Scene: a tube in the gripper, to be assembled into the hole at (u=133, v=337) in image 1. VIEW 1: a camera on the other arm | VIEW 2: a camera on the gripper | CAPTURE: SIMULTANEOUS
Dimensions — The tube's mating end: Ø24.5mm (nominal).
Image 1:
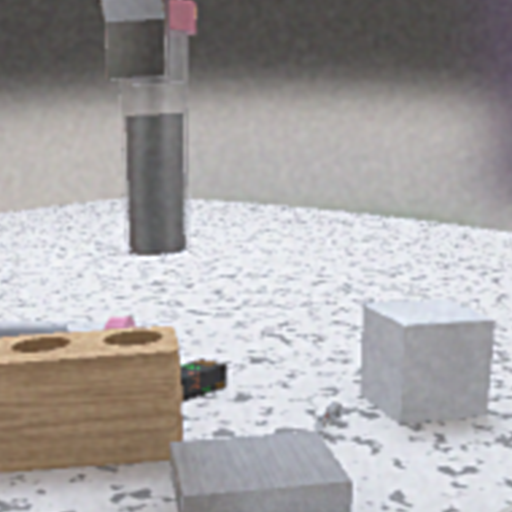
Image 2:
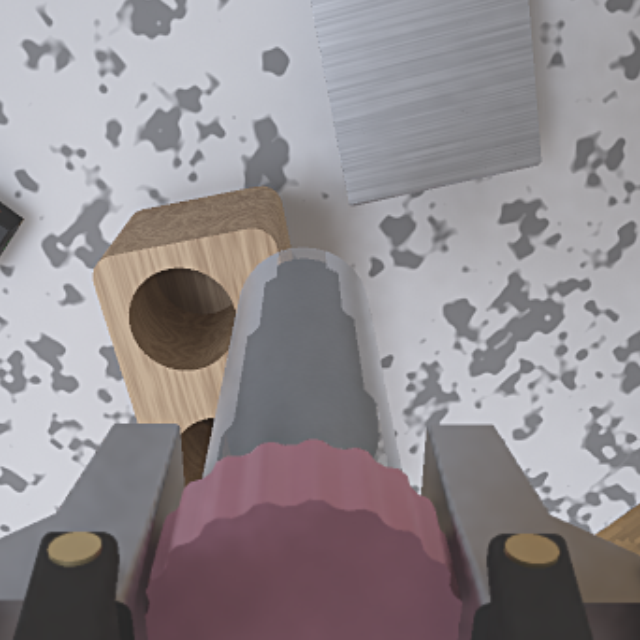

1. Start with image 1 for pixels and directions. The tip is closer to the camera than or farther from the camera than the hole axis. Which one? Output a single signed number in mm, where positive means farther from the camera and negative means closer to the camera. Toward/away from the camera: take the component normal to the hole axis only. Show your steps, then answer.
Image 1: tip at (157, 251), hole at (133, 337)
Image 2: tip at (303, 310), hole at (182, 320)
Let g be the gap along the axis, d the offset away from image 1's camera, and s the offset to the right in image 1
s ≈ 11.4 mm
In image 1 it looks 31.9 mm out along the axis: 0.97 g + 0.24 d = 31.9
In image 2 it looks 20.4 mm across the axis (right is positive): -0.84 d - 0.54 s = 20.4
Solving: g = 40.7 mm, d = -31.6 mm
Answer: -31.6
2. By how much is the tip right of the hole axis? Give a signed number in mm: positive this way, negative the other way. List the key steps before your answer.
Tip at (157, 251), hole at (133, 337)
Gap along the axis ≈ 40.8 mm
Pushed straight in, it lands at (162, 355)
Its miss has a component of 28.1 px right
Scale that way ≈ 2.47 px/mm
Offset = 28.1 / 2.47 = 11.4 mm
Answer: +11.4
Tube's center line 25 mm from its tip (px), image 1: (155, 184)
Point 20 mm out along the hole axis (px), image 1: (130, 291)
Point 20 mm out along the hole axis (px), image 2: (171, 352)
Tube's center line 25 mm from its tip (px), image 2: (303, 361)
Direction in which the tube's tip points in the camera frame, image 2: [0.01, -0.49, 0.87]
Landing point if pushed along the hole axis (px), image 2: (303, 251)
